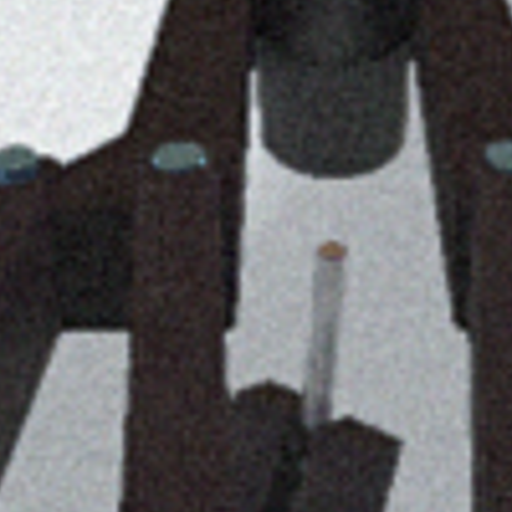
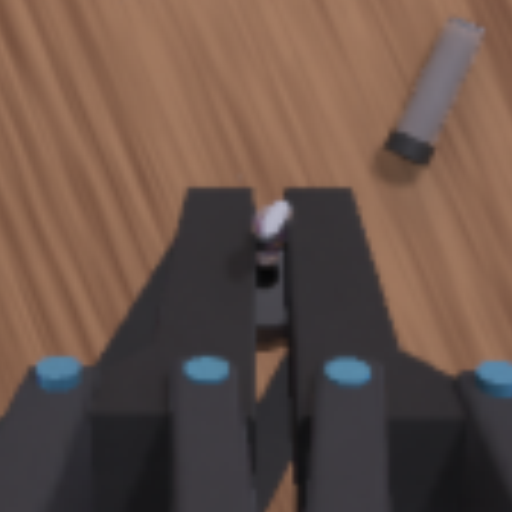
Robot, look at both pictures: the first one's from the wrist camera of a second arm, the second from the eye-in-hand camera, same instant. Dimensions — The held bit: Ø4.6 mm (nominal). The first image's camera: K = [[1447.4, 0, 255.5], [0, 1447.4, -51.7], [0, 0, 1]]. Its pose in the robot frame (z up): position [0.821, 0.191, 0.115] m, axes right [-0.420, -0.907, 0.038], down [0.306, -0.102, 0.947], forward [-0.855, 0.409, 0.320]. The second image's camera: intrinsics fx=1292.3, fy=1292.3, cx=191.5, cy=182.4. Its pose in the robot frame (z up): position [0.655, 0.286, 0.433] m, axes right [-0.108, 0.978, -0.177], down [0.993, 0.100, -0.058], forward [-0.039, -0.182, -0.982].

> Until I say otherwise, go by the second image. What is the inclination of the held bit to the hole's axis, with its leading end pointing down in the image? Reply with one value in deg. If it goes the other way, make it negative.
-9
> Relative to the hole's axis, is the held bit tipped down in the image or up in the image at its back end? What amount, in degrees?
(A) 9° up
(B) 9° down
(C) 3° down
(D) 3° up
B
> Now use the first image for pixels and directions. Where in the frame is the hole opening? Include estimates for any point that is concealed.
[332, 131]
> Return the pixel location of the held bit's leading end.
[332, 248]
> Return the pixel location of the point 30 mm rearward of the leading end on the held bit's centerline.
[316, 414]
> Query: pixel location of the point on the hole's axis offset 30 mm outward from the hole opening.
[332, 294]
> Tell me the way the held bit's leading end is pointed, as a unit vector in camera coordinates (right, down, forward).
[0.06, -0.90, -0.42]
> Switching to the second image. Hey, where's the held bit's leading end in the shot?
[265, 250]
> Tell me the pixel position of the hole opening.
[263, 273]
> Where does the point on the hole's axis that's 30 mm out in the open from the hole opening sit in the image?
[266, 237]
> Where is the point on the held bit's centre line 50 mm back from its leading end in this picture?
[271, 230]
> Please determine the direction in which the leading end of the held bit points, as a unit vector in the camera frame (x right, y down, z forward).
[0.04, 0.11, 0.99]
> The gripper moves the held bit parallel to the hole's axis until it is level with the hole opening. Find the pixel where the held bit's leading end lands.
[263, 274]
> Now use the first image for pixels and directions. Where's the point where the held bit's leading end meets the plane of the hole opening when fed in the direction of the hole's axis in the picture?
[332, 132]
